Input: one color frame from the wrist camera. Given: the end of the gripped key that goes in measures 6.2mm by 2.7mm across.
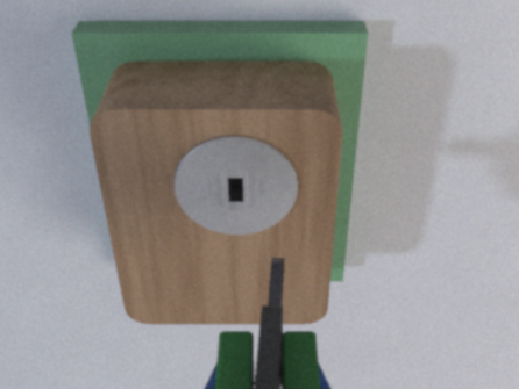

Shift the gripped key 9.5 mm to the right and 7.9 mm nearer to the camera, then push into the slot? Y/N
No. That move goes the wrong way. Swing the gripped key's back end 4° to the right and 7° nearer to the camera, pivoting on its leading end. Move the gripped key 9.5 mm to the left and 7.9 mm nearer to the camera. Then push it straight in.
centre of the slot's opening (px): (235, 189)
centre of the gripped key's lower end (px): (278, 260)
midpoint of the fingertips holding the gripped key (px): (267, 352)
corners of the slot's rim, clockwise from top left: (227, 177), (243, 177), (243, 201), (228, 201)
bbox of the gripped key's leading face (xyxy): [272, 257, 284, 263]
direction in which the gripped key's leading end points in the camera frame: [0.07, -0.68, 0.73]
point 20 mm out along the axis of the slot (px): (231, 253)
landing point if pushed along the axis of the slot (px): (277, 217)
